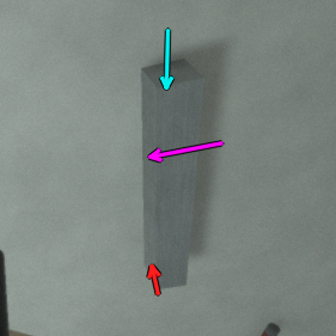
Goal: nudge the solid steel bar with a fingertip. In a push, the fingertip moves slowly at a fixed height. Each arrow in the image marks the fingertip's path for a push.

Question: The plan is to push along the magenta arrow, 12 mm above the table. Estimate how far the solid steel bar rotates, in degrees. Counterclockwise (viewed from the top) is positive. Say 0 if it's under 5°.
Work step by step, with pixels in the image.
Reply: The push goes from [221, 143] to [150, 157].
In the image, it goes mostly left.
The center of mass is at [167, 193].
The push's line passes above the center of mass.
Pushing left, above the center of mass, turns it counterclockwise.
Answer: 21
